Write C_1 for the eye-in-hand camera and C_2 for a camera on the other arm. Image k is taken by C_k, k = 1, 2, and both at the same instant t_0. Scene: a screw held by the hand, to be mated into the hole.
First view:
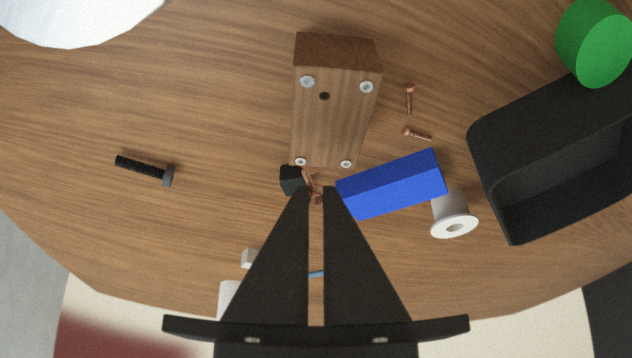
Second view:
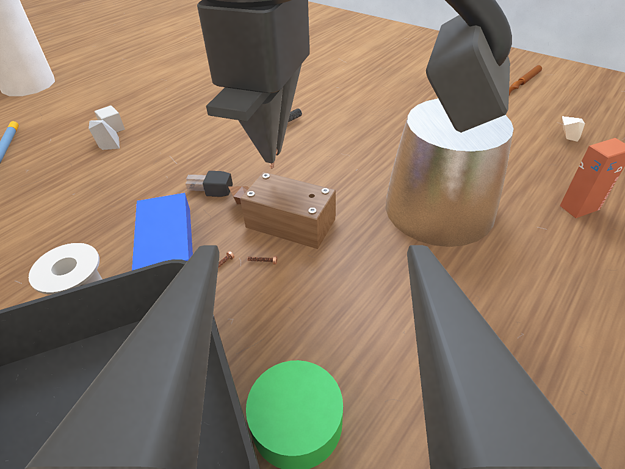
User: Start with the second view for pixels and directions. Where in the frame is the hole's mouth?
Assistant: (311, 195)

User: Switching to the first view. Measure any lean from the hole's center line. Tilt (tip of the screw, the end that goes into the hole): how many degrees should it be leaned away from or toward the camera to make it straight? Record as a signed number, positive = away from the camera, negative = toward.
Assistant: -15.5°

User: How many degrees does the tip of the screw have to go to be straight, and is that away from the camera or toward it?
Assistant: 15.5°, toward the camera

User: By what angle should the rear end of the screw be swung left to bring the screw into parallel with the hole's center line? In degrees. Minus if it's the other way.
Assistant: 15.5

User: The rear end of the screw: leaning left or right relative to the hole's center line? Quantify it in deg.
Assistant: 15.5° right

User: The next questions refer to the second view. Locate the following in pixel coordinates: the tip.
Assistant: (271, 167)

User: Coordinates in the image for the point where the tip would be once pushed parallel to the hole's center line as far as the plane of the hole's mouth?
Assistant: (273, 180)

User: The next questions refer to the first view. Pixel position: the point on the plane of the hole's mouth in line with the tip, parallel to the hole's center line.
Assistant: (305, 150)

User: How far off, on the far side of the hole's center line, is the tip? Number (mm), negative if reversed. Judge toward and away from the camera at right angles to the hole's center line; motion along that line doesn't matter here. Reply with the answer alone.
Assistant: 31

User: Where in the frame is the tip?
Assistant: (304, 170)

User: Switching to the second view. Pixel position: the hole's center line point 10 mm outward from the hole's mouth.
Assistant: (311, 184)

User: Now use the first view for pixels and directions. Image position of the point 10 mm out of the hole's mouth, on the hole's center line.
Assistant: (325, 113)

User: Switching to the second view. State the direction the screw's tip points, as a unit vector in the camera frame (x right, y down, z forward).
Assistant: [-0.13, 0.43, 0.90]

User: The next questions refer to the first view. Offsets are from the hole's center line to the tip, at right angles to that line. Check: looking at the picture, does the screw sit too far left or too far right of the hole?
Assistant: Too far left

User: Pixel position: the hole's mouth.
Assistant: (324, 96)

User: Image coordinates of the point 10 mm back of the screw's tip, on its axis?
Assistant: (310, 185)

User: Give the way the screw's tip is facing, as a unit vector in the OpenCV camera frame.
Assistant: [-0.27, -0.61, 0.75]

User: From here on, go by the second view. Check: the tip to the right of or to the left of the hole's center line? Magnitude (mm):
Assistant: 26 mm left

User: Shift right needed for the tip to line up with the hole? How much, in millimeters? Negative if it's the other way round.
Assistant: 26
